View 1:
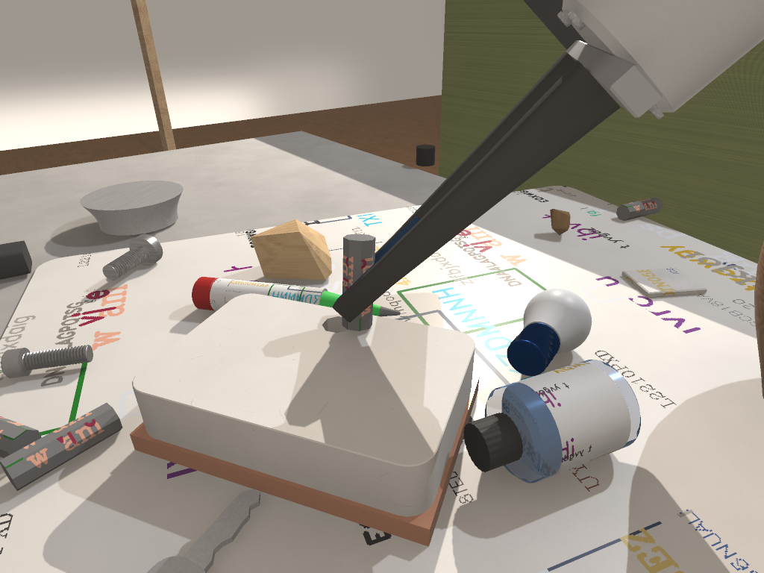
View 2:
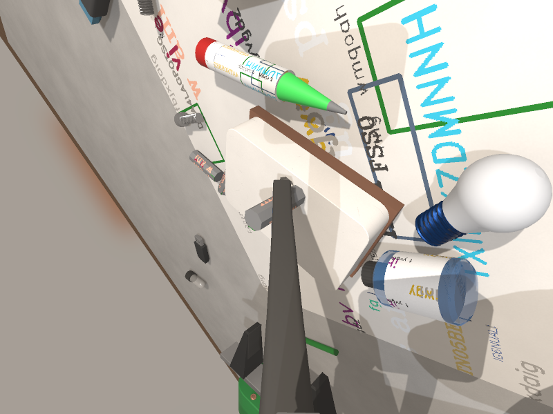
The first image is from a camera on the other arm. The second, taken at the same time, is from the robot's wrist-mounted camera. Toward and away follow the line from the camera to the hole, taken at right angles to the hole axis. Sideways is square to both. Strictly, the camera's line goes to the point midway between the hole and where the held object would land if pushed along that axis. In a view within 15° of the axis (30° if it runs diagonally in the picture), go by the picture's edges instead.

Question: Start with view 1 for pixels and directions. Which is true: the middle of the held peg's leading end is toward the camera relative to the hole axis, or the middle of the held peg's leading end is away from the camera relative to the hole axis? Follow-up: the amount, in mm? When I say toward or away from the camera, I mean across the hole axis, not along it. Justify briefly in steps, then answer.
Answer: View 1: tip at (357, 325), hole at (337, 324)
View 2: tip at (296, 194), hole at (287, 186)
Let g be the gap along the axis, d the offset away from view 1's camera, and s the offset to the right in view 1
s ≈ 7.7 mm
In view 1 it looks -0.8 mm out along the axis: 0.85 g + 0.53 d - 0.01 s = -0.8
In view 2 it looks -1.6 mm out along the axis: 0.81 g - 0.35 d - 0.47 s = -1.6
Solving: g = 1.1 mm, d = -3.2 mm
So: 3.2 mm toward
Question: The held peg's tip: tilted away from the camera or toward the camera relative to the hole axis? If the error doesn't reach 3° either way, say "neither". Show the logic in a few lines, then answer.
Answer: If it were straight, the held peg would be seen about 58° from end-on
It's seen about 67° from end-on
Its tail end leans 67 - 58 = 9° away from the camera, so its tip points toward the camera
So: Toward
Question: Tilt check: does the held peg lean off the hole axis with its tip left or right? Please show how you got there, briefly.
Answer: Tip at (357, 325)
30 mm back along its center line: (359, 251)
If it were straight, that would be at (354, 255)
The difference has a component of 5.7 px right
At about 2.7 px/mm, that's 5.7 / 2.7 = 2.1 mm
Its tail end leans asin(2.1 / 30) = 4° that way, so its tip points left
So: Left
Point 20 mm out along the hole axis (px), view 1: (334, 279)
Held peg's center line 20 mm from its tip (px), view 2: (273, 208)
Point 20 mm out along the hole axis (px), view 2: (262, 203)
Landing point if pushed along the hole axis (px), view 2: (298, 193)
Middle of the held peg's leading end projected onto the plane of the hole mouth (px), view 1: (357, 327)
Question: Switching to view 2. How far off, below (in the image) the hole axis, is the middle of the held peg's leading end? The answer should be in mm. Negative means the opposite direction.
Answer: +7.3
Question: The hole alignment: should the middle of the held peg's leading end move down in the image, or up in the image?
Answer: Up
